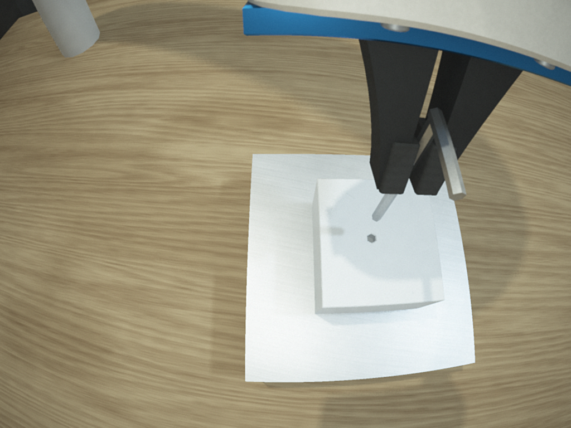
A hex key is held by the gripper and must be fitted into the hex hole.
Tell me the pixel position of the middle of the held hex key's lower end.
(375, 217)
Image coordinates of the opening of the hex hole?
(371, 238)
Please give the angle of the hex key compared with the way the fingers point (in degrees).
18
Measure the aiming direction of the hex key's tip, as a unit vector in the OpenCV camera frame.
[0.00, 0.40, 0.91]
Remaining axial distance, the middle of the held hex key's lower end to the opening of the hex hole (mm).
17.2 mm
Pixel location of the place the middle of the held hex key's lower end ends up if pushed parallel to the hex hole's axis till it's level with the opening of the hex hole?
(365, 232)
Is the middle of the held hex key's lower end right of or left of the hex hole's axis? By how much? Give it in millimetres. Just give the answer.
2.5 mm left
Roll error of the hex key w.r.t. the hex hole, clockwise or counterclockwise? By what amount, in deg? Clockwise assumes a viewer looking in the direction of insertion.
Unclear from this view: somewhere between 24 degrees clockwise and 5 degrees counterclockwise. I'd look again from closer, or from another side.
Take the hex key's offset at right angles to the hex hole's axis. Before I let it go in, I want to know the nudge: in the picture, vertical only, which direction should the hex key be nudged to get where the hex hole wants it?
Down
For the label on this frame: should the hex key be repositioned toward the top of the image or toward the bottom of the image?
Bottom
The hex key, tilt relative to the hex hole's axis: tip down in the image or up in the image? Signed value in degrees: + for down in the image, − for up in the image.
1
